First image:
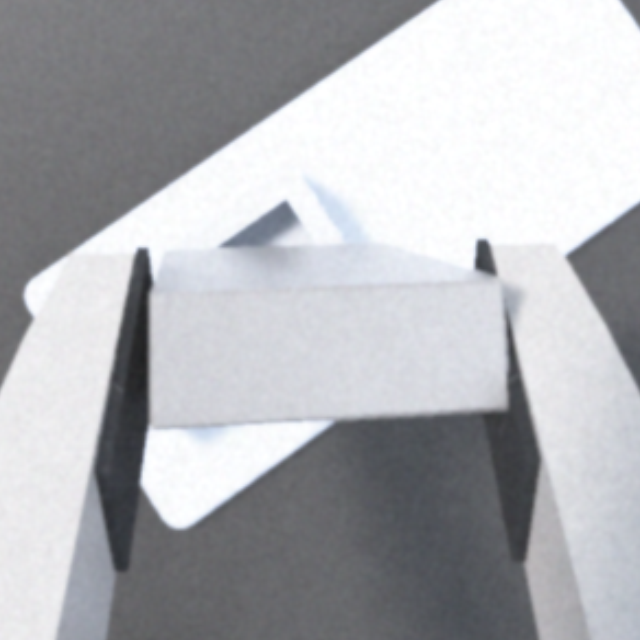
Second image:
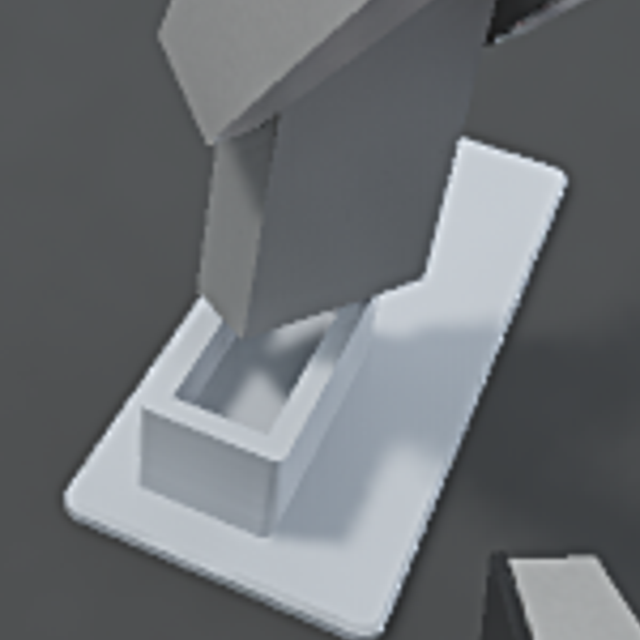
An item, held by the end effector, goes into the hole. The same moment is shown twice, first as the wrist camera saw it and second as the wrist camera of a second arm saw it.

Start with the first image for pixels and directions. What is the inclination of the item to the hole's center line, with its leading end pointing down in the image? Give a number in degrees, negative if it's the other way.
4
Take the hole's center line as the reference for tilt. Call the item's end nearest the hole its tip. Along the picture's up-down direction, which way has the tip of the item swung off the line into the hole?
Downward
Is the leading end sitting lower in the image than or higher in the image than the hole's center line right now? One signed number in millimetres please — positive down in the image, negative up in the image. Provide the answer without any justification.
-2.6
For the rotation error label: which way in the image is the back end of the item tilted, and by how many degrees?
Right, 5°
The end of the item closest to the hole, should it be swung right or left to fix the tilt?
It should be swung right.
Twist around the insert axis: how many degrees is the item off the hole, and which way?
33°, clockwise
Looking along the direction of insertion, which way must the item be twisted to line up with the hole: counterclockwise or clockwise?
counterclockwise
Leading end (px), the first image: (276, 286)
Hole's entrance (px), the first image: (215, 304)
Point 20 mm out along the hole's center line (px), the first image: (204, 340)
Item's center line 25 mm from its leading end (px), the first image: (297, 311)
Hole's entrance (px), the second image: (270, 333)
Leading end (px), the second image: (312, 288)
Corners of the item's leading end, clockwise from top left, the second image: (196, 294), (374, 239), (423, 281), (242, 342)
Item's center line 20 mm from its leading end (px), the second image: (339, 150)
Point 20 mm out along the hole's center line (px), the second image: (289, 206)
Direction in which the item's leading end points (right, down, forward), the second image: [-0.11, 0.82, 0.57]
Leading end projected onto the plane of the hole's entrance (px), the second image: (310, 300)
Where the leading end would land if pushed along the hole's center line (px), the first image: (276, 283)
